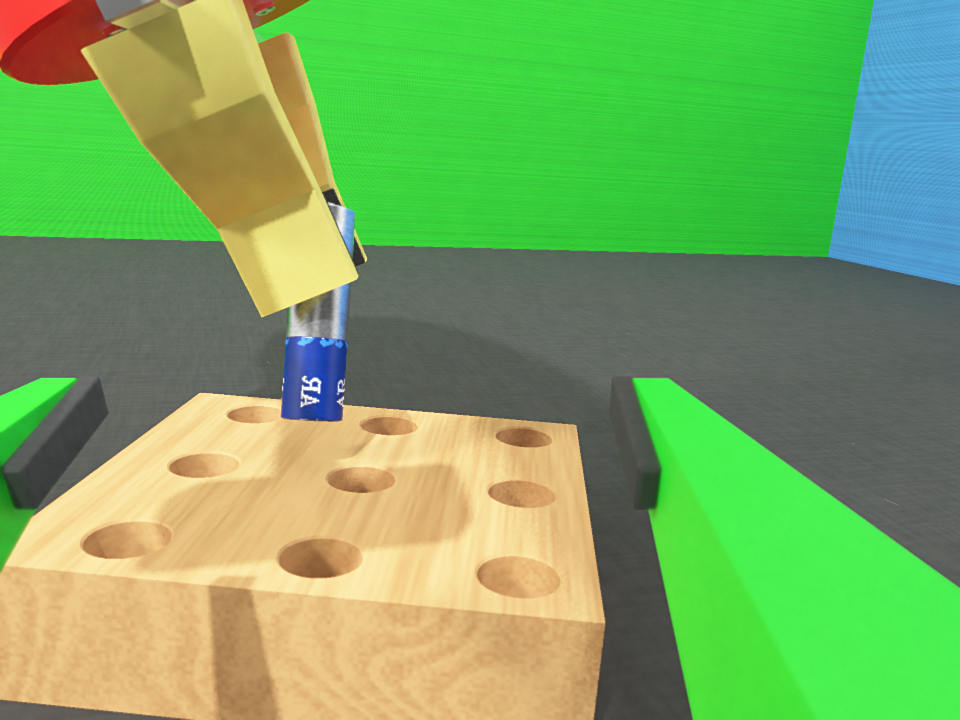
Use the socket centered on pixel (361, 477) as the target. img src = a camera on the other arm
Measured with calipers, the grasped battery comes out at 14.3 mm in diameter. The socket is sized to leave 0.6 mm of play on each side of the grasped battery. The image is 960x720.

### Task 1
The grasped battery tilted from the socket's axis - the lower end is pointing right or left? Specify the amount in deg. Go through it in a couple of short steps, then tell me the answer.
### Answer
Lower end at [311, 420]
20 mm back along its center line: [317, 335]
If it were straight, that would be at [312, 337]
The difference has a component of 3.5 px right
At about 4.4 px/mm, that's 3.5 / 4.4 = 0.8 mm
Its rear end leans asin(0.8 / 20) = 2° that way, so its lower end points left
Answer: 2° left

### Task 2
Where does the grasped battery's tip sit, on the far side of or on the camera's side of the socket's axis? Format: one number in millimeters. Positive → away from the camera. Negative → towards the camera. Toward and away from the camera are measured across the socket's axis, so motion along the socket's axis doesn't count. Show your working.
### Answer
Lower end at [311, 420], socket at [361, 477]
Gap along the axis ≈ 11.1 mm
Pushed straight in, it lands at [310, 464]
Its miss has a component of 13.6 px away from the camera
Scale that way ≈ 1.69 px/mm
Offset = 13.6 / 1.69 = 8.0 mm
Answer: 8.0

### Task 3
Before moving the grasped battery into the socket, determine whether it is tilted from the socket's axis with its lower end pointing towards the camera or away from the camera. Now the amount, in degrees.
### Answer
18° towards

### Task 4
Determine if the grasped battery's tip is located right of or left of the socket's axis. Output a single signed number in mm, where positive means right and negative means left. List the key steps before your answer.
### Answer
Lower end at [311, 420], socket at [361, 477]
Gap along the axis ≈ 11.1 mm
Pushed straight in, it lands at [310, 464]
Its miss has a component of 51.1 px left
Scale that way ≈ 4.33 px/mm
Offset = 51.1 / 4.33 = 11.8 mm
Answer: -11.8
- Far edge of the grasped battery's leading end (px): [312, 419]
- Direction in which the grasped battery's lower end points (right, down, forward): [-0.05, 1.00, -0.05]
